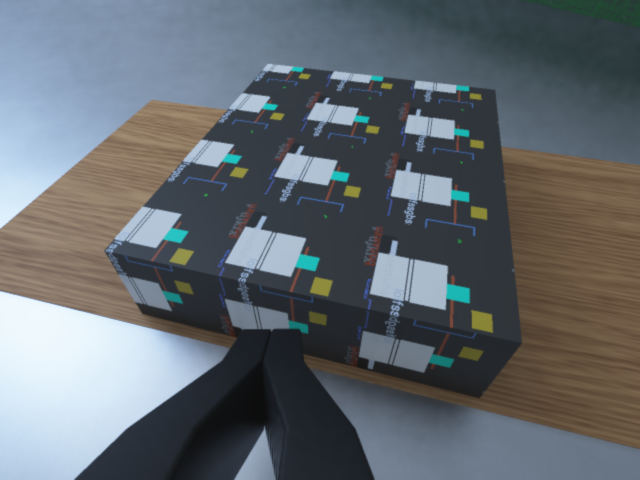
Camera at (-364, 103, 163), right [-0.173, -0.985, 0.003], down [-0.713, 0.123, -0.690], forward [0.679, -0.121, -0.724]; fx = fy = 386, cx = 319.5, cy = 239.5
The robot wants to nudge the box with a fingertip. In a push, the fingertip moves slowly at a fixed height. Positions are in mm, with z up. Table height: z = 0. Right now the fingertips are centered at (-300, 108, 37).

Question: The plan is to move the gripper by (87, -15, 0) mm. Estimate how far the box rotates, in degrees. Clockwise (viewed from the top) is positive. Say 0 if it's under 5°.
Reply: 10

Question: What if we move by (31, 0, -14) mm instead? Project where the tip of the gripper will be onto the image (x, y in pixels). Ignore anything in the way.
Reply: (269, 308)
